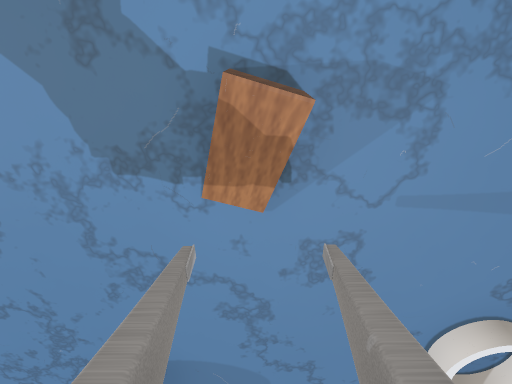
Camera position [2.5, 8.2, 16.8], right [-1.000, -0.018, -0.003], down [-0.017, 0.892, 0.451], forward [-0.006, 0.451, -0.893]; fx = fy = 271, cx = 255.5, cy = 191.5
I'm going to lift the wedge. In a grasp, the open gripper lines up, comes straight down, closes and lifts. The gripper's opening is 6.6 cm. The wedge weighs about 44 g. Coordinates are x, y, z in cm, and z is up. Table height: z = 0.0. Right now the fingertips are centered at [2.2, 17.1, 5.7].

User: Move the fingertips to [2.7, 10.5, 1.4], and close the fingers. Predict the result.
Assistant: It's held firmly, and lifts cleanly.

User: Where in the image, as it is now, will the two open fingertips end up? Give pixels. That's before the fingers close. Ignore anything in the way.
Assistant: [191, 104] and [312, 103]

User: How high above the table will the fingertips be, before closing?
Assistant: 1.4 cm

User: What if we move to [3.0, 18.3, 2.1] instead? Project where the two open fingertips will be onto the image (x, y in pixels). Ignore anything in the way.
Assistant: [195, 229] and [296, 227]

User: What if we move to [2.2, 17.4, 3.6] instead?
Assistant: [202, 231] and [314, 230]

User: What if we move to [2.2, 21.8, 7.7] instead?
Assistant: [195, 344] and [319, 344]

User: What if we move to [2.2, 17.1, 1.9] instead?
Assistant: [207, 211] and [310, 210]

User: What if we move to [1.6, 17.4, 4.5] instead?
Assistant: [210, 241] and [327, 240]

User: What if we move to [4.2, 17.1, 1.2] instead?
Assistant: [178, 206] and [277, 205]

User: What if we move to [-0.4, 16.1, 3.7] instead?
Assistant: [247, 214] and [364, 213]
